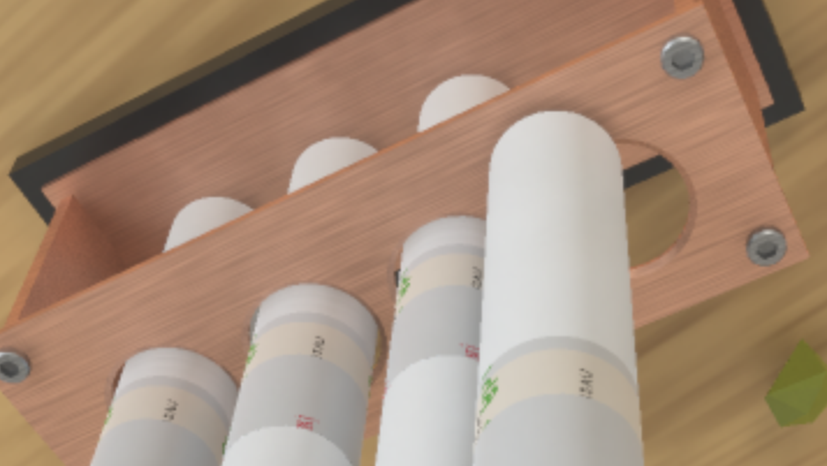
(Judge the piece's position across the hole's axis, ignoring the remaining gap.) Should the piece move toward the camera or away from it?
away

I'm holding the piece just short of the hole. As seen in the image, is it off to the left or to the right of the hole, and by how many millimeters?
To the left, 9.6 mm
